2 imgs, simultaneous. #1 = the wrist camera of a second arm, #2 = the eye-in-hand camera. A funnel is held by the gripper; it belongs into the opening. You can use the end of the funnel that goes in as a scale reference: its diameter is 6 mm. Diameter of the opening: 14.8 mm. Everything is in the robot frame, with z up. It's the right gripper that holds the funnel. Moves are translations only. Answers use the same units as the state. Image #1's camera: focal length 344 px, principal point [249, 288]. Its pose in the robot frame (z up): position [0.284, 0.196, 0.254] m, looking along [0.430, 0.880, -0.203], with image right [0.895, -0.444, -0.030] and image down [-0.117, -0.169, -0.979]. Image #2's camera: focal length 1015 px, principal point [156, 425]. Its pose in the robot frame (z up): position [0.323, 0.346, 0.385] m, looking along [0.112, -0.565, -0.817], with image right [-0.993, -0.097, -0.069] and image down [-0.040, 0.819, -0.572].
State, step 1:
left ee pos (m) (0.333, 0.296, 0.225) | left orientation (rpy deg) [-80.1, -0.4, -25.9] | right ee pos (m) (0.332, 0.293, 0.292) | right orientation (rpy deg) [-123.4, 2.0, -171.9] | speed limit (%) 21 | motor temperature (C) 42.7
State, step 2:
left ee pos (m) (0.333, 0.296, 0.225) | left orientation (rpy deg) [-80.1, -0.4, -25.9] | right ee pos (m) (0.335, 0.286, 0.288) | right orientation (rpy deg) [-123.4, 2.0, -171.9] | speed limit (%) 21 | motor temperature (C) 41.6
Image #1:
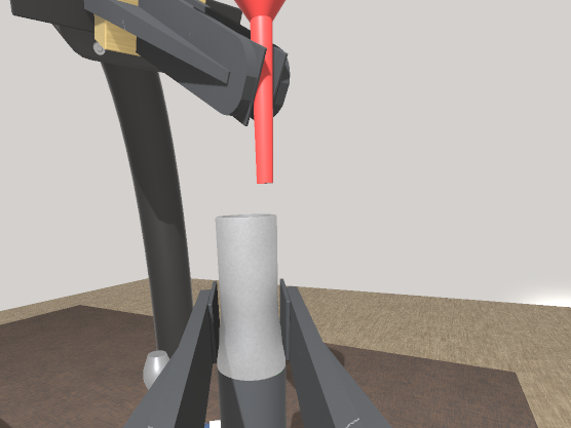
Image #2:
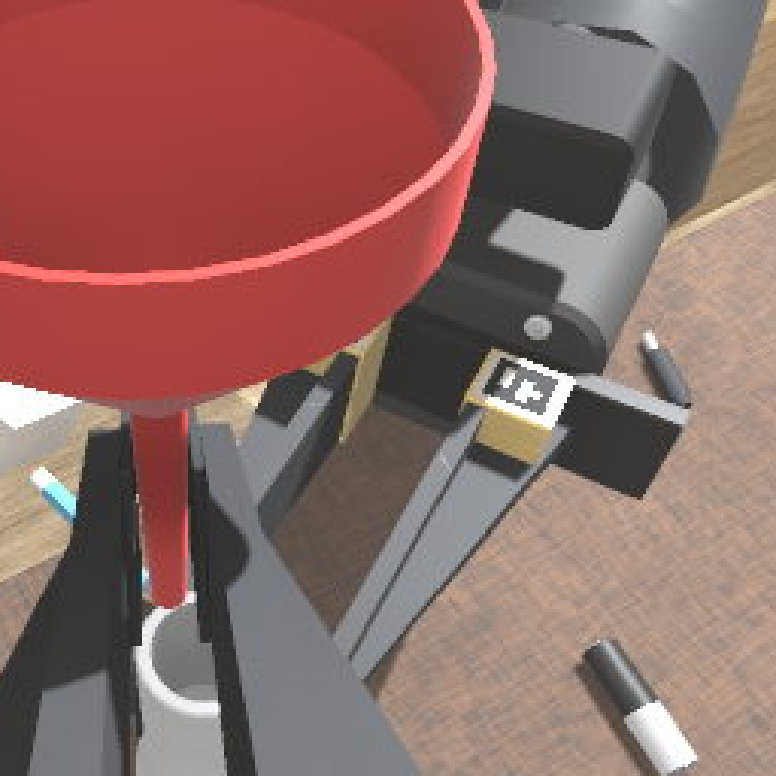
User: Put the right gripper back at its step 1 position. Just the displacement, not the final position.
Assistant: (-0.003, 0.007, 0.004)

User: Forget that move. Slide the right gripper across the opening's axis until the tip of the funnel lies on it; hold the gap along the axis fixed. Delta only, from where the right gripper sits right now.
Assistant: (-0.005, 0.003, 0.000)

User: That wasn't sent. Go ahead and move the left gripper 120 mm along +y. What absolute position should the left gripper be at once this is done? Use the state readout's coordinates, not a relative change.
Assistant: (0.333, 0.416, 0.225)
